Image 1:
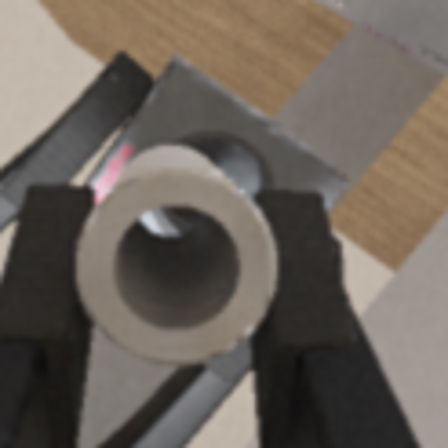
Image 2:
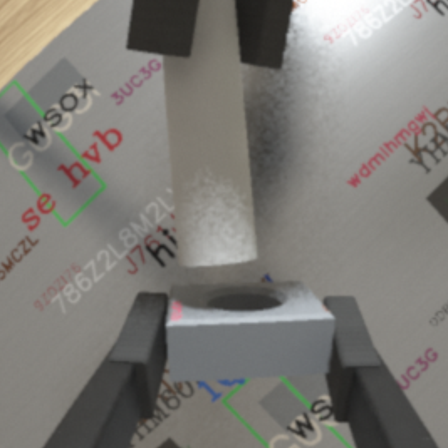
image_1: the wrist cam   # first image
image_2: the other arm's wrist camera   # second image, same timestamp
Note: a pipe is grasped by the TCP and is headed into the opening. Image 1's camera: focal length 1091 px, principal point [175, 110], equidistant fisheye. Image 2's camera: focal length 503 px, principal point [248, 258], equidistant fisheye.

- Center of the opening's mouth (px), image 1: [211, 192]
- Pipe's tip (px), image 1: [170, 200]
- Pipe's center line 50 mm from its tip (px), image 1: [172, 224]
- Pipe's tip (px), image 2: [218, 260]
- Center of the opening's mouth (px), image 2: [243, 297]
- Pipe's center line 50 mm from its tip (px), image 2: [203, 94]
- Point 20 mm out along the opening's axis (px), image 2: [243, 234]
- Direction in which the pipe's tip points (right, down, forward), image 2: [0.09, 0.99, 0.09]
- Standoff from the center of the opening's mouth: 13 mm
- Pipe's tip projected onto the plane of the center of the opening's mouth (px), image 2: [219, 302]
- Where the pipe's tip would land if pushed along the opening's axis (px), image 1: [170, 188]

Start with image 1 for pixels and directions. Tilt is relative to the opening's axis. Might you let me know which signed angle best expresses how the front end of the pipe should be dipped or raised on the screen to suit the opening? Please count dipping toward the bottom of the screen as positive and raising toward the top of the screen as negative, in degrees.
-8°

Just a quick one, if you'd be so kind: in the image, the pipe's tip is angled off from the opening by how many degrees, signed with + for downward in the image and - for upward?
+8°

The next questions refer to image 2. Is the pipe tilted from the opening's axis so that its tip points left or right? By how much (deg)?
Right, 5°

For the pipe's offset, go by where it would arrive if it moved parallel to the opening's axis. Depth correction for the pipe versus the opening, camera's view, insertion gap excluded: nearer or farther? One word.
farther

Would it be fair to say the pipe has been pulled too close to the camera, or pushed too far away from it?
pulled
